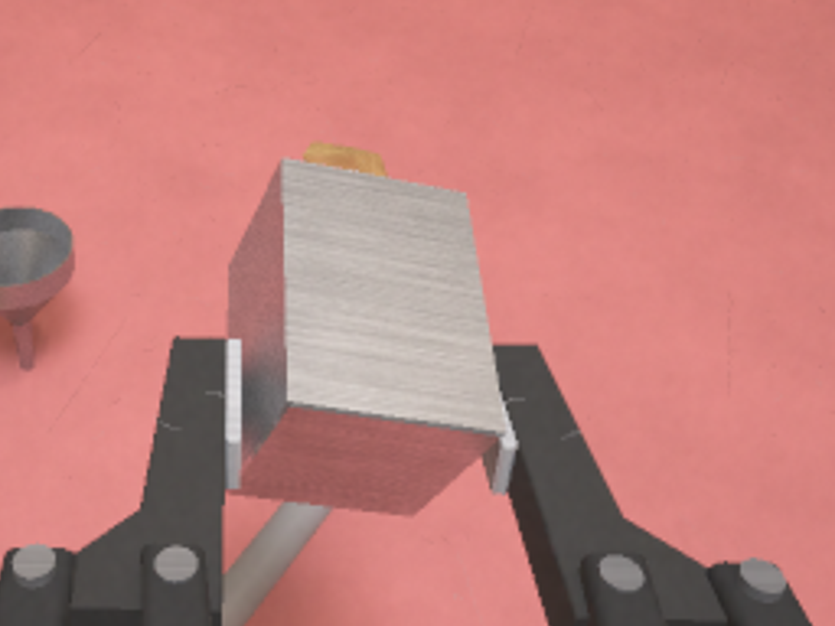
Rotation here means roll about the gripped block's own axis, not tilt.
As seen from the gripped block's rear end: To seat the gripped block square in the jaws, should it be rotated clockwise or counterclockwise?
Counterclockwise

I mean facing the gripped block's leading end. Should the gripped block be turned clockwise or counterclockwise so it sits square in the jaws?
Clockwise

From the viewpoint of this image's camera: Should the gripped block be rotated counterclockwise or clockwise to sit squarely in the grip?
Counterclockwise

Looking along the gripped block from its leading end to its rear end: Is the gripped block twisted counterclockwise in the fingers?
Yes
